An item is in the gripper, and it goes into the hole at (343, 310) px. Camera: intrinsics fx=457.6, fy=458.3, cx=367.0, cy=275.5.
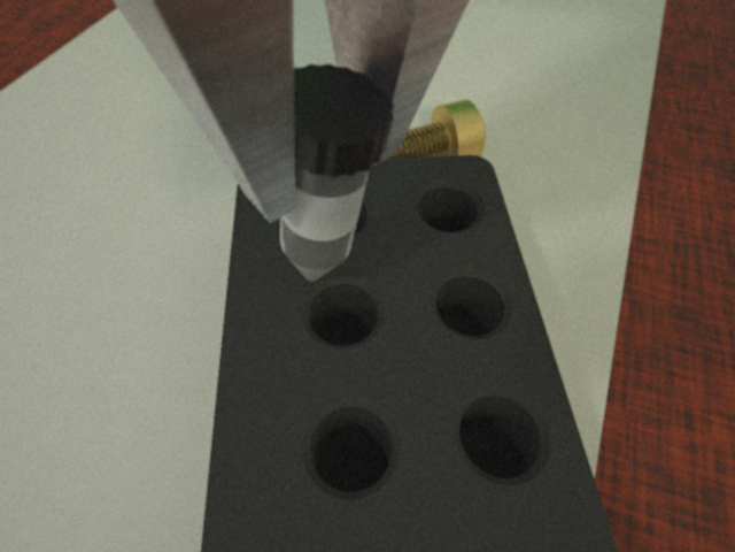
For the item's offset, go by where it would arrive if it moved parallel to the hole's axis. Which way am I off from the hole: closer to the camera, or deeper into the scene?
Deeper into the scene.
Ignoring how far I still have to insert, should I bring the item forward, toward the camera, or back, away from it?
I should bring it forward.
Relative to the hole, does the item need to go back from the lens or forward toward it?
Forward toward the lens, 8.3 mm.
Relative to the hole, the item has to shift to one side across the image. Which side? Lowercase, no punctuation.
right
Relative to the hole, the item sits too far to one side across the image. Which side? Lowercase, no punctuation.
left
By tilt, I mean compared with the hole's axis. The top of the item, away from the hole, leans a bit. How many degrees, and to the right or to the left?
9° to the right
